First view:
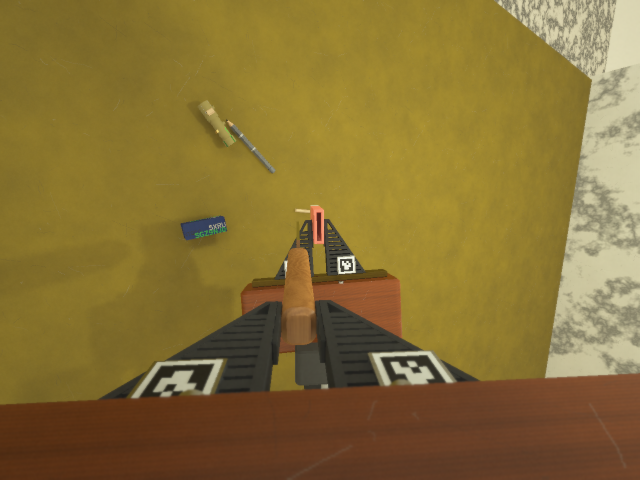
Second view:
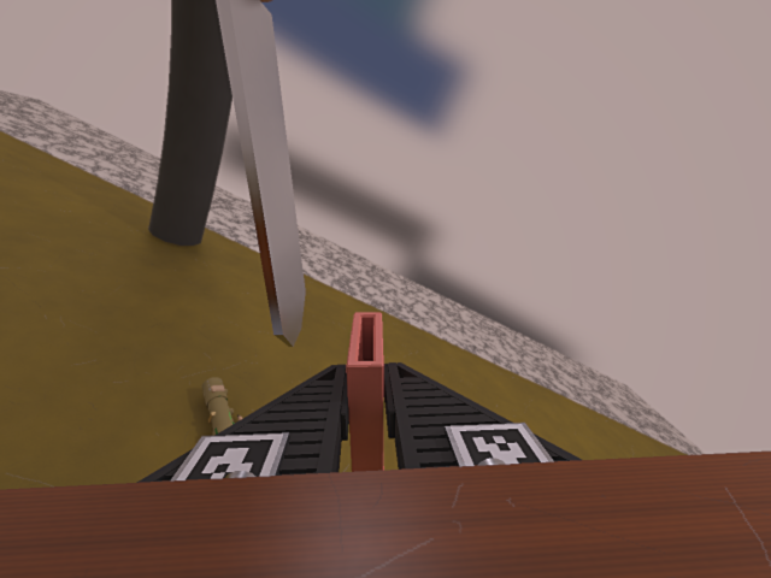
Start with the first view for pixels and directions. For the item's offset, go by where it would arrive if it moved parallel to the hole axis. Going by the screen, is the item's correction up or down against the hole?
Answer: The correction is up on the screen.
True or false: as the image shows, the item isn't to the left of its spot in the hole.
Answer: False
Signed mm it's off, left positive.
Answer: 19 mm
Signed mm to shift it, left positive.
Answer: -19 mm
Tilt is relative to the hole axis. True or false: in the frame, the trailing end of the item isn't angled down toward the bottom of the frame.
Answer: False
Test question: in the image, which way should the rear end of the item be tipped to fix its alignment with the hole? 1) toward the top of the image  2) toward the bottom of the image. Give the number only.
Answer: 1
